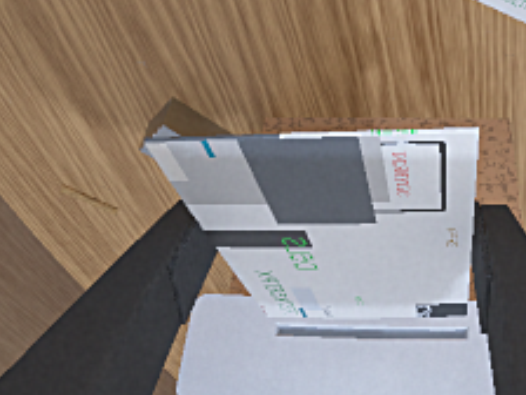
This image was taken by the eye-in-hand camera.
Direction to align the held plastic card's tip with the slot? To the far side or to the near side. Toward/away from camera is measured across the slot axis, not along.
Far side

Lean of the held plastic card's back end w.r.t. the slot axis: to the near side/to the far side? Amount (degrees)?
Near side, 7.7 deg

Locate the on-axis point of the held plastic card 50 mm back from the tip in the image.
[337, 236]

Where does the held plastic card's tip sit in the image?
[365, 316]

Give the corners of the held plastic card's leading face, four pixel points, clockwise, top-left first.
[273, 314], [461, 313], [461, 316], [273, 317]

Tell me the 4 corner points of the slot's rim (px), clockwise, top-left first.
[278, 324], [465, 328], [466, 338], [276, 333]

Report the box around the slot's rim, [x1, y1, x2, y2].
[276, 324, 466, 338]

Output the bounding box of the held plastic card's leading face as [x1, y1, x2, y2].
[273, 313, 461, 317]

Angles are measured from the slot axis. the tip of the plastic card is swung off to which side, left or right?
right

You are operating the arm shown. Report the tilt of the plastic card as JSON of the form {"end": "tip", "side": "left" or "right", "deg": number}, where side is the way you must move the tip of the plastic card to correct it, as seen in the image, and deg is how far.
{"end": "tip", "side": "left", "deg": 3.9}

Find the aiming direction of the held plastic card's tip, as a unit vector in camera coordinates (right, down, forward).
[0.05, 0.57, 0.82]

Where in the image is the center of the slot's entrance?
[370, 332]

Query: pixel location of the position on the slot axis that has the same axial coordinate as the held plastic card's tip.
[366, 303]
